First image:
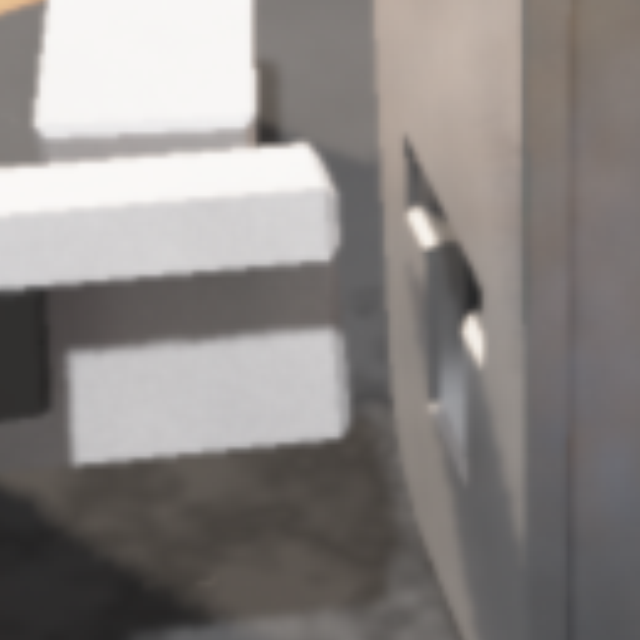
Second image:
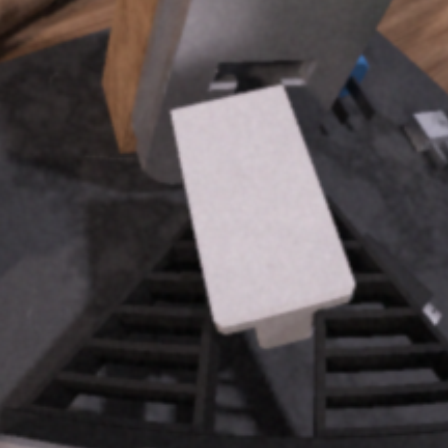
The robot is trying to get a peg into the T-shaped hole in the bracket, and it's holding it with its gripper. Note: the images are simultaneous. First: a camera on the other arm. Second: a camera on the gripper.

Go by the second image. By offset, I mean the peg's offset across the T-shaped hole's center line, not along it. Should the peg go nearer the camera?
No

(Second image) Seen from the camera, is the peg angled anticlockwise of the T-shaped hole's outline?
Yes

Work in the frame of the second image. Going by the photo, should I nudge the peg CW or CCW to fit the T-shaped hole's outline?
Nudge it 22.1° CW.

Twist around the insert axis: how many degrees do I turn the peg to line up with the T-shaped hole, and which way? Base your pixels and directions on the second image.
22.1°, clockwise

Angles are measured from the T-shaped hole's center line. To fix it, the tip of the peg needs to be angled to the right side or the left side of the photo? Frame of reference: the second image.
It needs to be angled to the left side.

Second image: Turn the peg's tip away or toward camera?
toward

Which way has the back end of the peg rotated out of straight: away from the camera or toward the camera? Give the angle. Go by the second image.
Toward the camera, 3.9°

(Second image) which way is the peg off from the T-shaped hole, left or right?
left

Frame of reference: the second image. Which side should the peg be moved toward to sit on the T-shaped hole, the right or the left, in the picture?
right
